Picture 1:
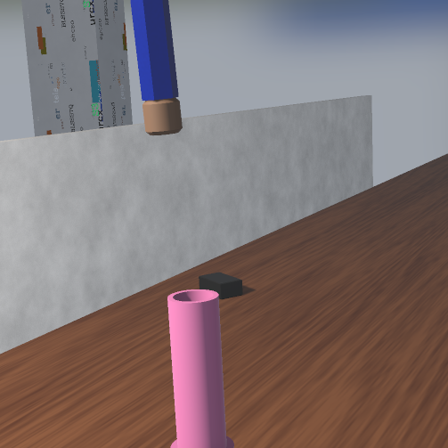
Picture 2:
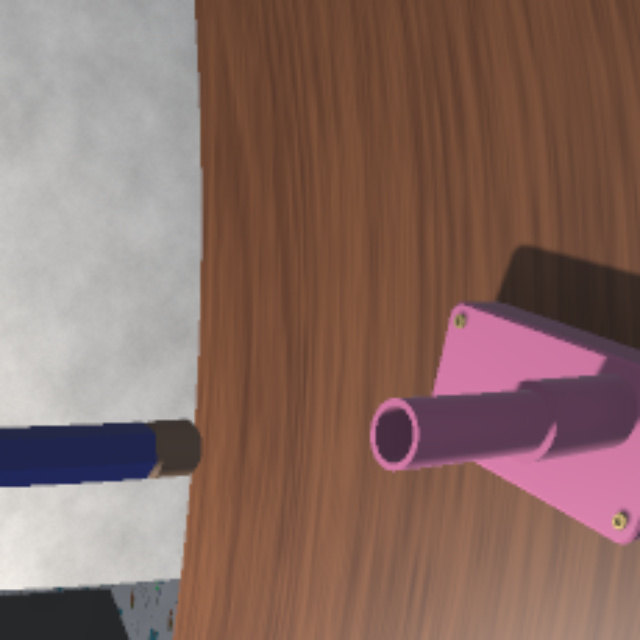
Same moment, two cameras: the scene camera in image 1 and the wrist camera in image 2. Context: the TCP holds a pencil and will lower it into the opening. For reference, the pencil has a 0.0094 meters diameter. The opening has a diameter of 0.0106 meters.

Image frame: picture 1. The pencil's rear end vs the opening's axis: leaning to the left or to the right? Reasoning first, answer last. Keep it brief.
Leading end at (164,133)
20 mm back along its center line: (155,52)
If it were straight, that would be at (159,52)
The difference has a component of 3.7 px to the left
At about 4.07 px/mm, that's 3.7 / 4.07 = 0.9 mm
Its rear end leans asin(0.9 / 20) = 3° that way, so its leading end points to the right
=> Left
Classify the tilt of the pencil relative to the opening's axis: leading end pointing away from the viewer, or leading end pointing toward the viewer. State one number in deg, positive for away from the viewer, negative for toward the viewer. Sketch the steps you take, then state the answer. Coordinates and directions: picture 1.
If it were straight, the pencil would be seen about 87° from end-on
It's seen about 85° from end-on
Its rear end leans 87 - 85 = 2° toward the viewer, so its leading end points away from the viewer
=> 2
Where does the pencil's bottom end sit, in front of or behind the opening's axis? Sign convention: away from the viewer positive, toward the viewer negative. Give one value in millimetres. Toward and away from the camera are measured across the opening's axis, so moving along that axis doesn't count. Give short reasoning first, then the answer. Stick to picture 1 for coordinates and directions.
Picture 1: leading end at (164,133), opening at (193,296)
Picture 2: leading end at (191,446), opening at (393,434)
Let g be the gap along the axis, d the offset away from picture 1's camera, and s the offset to the right in picture 1
s ≈ -4.7 mm
In picture 1 it looks 41.2 mm out along the axis: 0.97 g + 0.26 d = 41.2
In picture 2 it looks 0.2 mm across the axis (down is positive): -0.91 d - 0.42 s = 0.2
Solving: g = 42.0 mm, d = 1.9 mm
=> 1.9
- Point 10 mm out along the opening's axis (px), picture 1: (190,258)
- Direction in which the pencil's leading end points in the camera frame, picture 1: [0.10, 0.97, 0.22]
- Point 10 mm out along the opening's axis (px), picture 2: (355,437)
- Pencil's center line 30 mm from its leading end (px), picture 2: (20,456)
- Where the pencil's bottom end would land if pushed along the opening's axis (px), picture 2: (375,436)
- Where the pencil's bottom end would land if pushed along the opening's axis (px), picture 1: (175,295)
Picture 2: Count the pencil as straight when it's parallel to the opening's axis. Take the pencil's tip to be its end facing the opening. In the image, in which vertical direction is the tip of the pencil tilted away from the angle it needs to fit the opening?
Up
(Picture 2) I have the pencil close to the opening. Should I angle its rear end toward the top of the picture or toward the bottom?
Top
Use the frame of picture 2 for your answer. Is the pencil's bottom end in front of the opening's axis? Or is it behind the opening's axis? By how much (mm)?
Behind, 5.1 mm
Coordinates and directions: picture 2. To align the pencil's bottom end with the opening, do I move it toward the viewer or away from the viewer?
Toward
